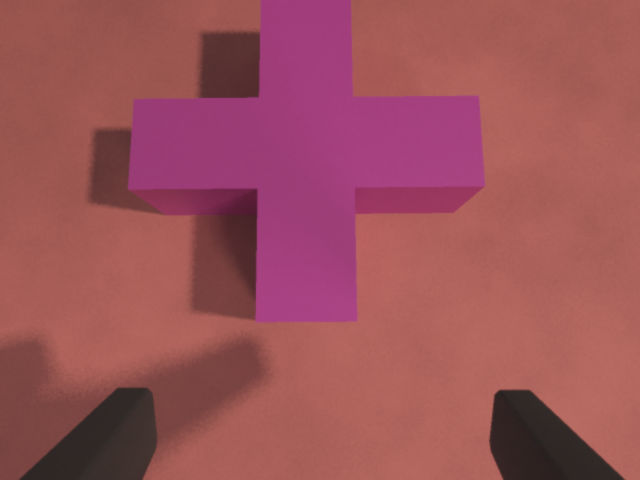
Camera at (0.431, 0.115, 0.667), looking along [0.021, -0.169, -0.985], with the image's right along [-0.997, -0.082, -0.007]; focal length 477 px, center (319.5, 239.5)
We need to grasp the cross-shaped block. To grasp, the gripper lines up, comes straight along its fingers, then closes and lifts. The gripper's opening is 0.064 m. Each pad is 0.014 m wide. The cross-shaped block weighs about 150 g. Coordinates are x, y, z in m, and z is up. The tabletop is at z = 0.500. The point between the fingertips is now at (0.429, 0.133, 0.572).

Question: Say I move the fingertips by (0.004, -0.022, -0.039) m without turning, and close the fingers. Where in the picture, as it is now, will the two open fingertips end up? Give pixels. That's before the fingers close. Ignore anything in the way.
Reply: (202, 306) and (431, 307)

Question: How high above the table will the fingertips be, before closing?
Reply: 0.032 m

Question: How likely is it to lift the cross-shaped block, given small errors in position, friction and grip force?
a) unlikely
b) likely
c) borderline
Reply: b

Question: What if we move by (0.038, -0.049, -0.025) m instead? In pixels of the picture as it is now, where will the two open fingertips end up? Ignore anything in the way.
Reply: (71, 189) and (317, 189)
